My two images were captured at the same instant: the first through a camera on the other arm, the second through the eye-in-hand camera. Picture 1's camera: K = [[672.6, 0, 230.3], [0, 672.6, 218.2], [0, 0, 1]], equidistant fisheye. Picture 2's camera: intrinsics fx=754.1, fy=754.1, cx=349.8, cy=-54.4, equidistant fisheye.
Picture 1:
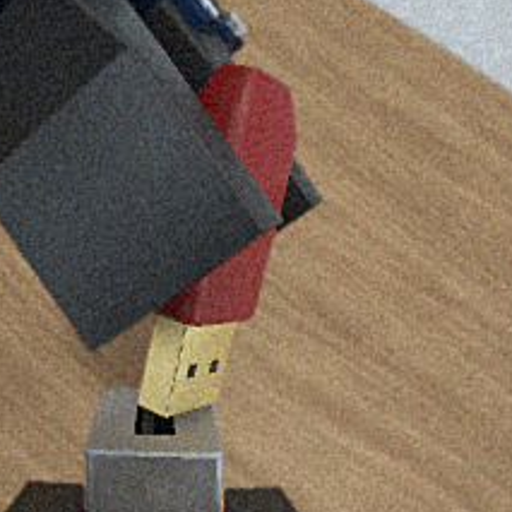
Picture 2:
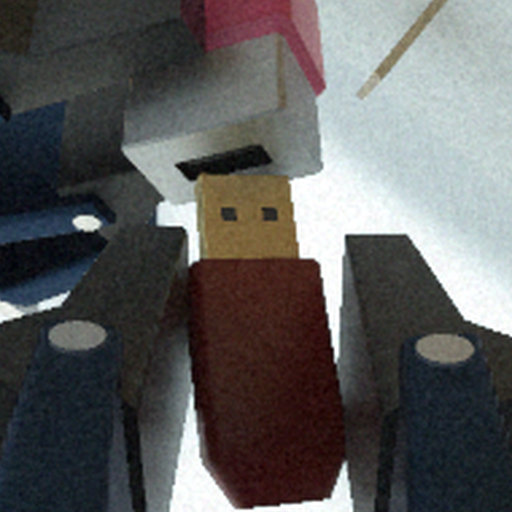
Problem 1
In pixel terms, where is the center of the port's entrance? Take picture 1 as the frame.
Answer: (155, 416)

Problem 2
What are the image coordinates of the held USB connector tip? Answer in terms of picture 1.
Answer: (177, 404)

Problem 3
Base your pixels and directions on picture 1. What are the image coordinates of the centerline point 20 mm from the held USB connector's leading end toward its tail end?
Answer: (214, 251)

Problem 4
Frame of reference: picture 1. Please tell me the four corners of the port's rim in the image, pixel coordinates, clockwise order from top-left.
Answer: (137, 400), (173, 401), (175, 435), (133, 434)

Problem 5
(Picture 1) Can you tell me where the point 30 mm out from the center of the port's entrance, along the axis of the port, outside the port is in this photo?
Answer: (162, 174)

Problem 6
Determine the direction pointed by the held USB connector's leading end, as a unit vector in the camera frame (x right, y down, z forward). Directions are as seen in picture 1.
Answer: [-0.24, 0.97, 0.04]

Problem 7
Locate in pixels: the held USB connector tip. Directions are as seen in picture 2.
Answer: (241, 180)

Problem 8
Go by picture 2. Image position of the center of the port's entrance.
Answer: (223, 163)

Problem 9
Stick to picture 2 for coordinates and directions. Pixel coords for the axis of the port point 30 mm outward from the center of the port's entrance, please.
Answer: (225, 384)

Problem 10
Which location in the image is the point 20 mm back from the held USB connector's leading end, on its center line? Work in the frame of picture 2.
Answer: (258, 328)

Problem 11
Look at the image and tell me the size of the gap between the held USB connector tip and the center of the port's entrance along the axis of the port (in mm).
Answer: 1.3

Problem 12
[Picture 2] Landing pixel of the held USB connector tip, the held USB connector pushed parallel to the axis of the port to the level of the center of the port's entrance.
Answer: (241, 172)

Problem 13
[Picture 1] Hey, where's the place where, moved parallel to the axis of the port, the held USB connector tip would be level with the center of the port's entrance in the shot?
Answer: (177, 413)

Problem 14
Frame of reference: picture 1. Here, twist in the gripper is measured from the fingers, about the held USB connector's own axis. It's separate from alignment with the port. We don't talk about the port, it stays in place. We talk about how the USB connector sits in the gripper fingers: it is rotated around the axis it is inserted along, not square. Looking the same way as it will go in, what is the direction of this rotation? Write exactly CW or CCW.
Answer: CW

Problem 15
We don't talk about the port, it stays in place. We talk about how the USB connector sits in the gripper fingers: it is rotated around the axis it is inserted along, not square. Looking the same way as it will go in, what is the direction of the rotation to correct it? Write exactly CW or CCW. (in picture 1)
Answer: CCW

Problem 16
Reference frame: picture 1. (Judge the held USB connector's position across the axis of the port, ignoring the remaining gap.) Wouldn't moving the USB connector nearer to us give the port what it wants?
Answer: Yes

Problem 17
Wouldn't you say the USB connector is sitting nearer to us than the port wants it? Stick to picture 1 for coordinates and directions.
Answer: No

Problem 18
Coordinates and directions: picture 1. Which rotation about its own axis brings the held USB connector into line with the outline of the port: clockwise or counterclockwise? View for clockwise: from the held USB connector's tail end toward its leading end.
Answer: Counterclockwise

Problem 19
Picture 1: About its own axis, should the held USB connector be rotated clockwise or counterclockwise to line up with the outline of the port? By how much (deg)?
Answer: 35.1° counterclockwise

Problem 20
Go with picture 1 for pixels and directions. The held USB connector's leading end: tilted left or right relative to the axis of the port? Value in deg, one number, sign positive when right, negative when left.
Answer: -11.2

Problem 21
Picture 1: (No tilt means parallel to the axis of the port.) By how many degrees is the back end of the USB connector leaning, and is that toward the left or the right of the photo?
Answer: 11.2°, toward the right.

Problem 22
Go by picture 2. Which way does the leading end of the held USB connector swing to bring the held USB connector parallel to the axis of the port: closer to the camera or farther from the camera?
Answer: Farther

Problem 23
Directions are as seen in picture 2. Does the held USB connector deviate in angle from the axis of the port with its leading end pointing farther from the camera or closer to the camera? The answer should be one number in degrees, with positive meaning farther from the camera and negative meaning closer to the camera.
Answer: -10.3
